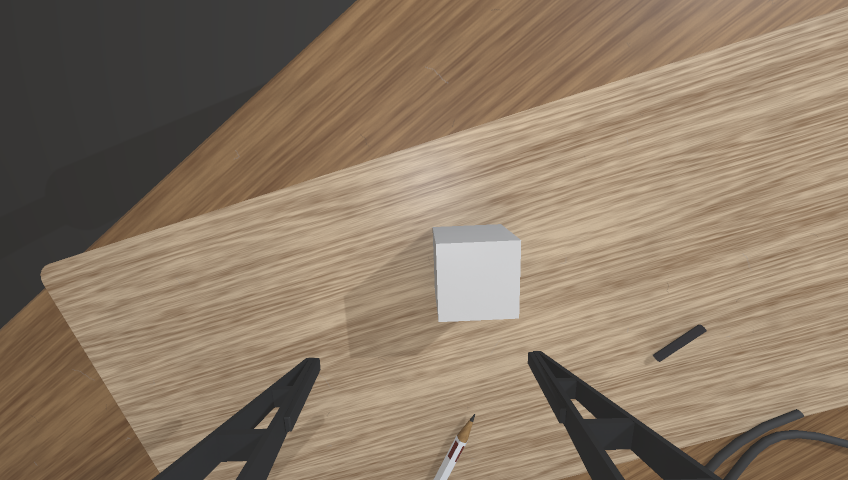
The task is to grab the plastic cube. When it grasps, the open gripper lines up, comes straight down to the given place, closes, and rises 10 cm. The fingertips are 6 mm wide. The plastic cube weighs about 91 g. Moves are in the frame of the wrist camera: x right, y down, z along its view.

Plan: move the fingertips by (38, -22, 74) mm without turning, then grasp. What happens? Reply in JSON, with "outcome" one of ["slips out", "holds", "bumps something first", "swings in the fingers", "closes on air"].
{"outcome": "holds"}

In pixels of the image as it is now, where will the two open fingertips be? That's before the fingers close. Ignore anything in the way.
(413, 288) and (551, 284)
